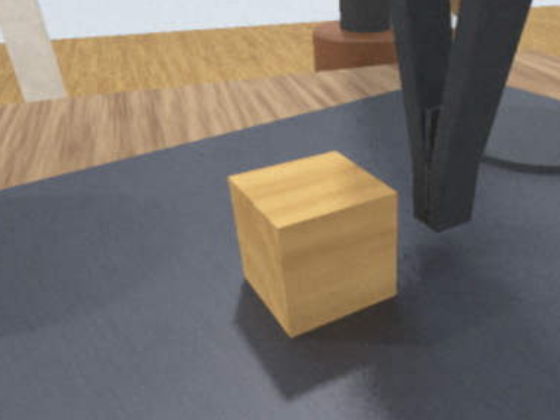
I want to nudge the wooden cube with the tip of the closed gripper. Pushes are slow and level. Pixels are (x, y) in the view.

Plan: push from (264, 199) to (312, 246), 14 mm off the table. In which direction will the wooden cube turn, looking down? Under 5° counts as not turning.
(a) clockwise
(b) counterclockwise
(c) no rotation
c
